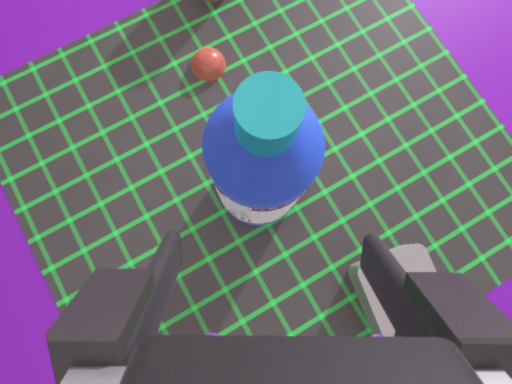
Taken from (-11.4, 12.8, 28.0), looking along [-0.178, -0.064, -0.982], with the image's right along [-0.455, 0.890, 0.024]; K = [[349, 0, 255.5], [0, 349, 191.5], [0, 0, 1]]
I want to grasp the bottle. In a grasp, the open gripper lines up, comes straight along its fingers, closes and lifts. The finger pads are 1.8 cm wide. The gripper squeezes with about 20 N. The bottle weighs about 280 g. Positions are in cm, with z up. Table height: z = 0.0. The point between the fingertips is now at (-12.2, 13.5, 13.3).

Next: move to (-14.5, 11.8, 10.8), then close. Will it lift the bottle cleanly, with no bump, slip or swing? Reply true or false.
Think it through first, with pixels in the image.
Open fingertips: (185, 193) and (332, 195)
Their height above the table: 10.8 cm
Way in: clear.
The fingers overlap it by 0.8 cm from their tips.
They meet a corner or a slope.
That's too steep for friction to hold.
Answer: false

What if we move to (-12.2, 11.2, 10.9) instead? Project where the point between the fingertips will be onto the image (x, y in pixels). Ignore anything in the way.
(225, 228)

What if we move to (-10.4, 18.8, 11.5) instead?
(356, 341)
